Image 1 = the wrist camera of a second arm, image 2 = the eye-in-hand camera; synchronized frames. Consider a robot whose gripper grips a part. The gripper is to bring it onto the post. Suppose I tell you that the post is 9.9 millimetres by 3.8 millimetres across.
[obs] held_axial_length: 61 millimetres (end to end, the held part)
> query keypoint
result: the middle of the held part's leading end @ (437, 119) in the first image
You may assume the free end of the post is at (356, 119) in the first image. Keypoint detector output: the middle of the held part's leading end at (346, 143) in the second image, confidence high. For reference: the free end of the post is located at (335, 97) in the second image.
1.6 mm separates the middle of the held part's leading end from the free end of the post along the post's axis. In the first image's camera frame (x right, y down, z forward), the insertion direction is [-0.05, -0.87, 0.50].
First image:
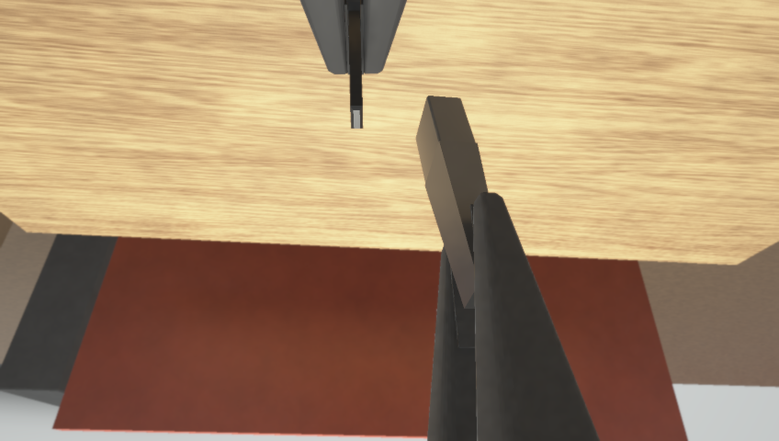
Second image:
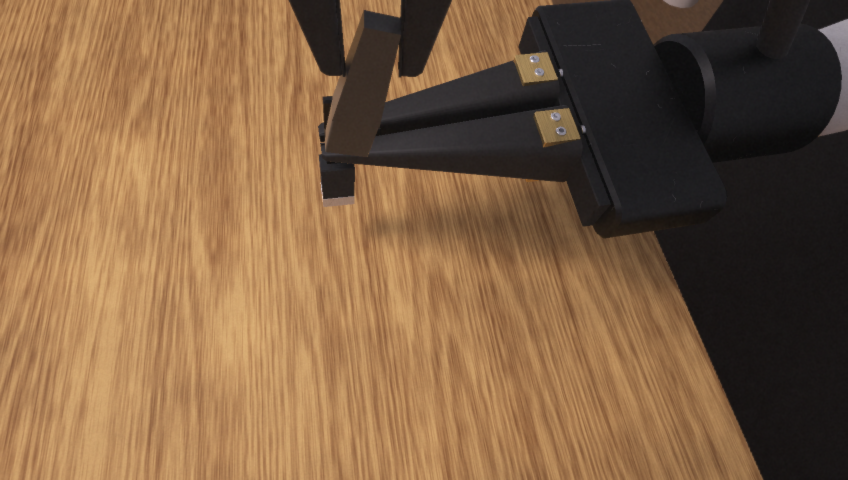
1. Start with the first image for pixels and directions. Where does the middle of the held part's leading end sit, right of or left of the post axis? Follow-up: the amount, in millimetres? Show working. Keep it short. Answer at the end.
Leading end at (437, 119), post at (356, 119)
Gap along the axis ≈ 1.6 mm
Pushed straight on, it lands at (436, 115)
Its miss has a component of 80.2 px right
Scale that way ≈ 3.32 px/mm
Offset = 80.2 / 3.32 = 24.2 mm
Final answer: right, 24.2 mm
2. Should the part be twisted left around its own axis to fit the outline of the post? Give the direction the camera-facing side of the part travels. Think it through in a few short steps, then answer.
Across its leading end, its midline runs from (420, 117) to (453, 120)
Matched to the post, that would run from (420, 119) to (454, 118)
So it's rolled about 8° right
Final answer: yes
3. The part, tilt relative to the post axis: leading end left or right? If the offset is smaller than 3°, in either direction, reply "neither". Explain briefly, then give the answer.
Leading end at (437, 119)
30 mm back along its center line: (457, 192)
If it were straight, that would be at (449, 203)
The difference has a component of 7.5 px right
At about 3.81 px/mm, that's 7.5 / 3.81 = 2.0 mm
Its tail end leans asin(2.0 / 30) = 4° that way, so its leading end points left
Final answer: left
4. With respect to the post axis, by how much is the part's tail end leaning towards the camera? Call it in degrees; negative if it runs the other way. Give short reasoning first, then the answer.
If it were straight, the part would be seen about 49° from end-on
It's seen about 40° from end-on
Its tail end leans 49 - 40 = 9° closer to the camera, so its leading end points farther from the camera
Final answer: 9
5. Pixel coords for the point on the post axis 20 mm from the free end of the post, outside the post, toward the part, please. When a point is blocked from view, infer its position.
(358, 173)
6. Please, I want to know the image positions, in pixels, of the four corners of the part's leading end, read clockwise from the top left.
(426, 94), (461, 97), (446, 141), (414, 139)
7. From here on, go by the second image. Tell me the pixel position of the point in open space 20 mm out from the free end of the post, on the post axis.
(333, 61)
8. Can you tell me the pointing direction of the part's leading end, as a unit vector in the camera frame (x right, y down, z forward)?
[-0.30, 0.40, 0.87]
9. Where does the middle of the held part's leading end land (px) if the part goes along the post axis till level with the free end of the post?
(346, 146)
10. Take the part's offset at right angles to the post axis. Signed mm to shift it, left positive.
4.3 mm
